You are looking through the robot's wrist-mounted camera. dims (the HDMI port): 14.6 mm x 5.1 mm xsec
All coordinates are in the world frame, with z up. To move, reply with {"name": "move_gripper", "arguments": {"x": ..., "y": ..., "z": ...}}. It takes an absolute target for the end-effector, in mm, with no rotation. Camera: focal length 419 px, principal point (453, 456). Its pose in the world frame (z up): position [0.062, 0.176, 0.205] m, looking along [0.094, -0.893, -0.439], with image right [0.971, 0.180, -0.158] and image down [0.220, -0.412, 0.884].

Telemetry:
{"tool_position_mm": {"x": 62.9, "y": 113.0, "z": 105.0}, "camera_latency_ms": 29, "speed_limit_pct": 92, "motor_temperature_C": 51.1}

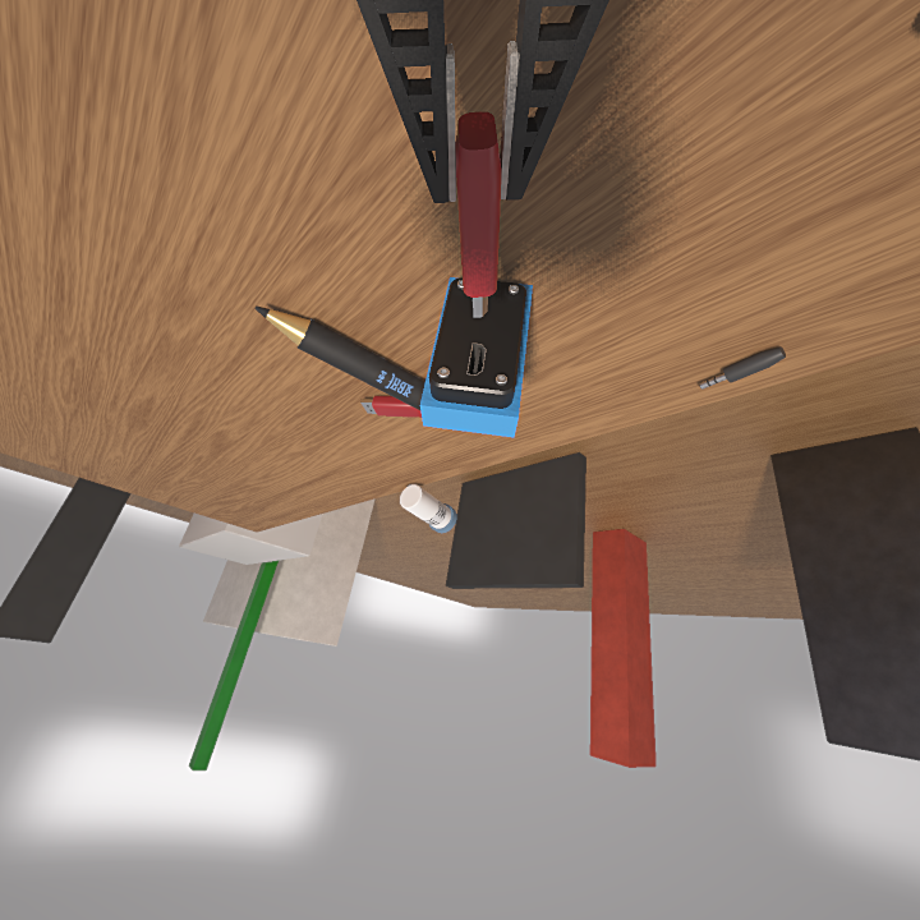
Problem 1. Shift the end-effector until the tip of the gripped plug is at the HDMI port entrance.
{"name": "move_gripper", "arguments": {"x": 69.0, "y": 83.5, "z": 103.4}}

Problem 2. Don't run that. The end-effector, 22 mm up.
{"name": "move_gripper", "arguments": {"x": 62.9, "y": 113.0, "z": 127.0}}
